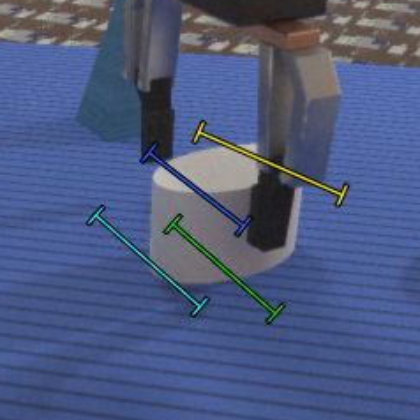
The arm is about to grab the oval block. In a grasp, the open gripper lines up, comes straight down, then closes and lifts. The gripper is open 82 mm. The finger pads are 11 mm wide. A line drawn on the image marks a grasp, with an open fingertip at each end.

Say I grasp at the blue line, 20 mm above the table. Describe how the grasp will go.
A finger hits the oval block on the way in.
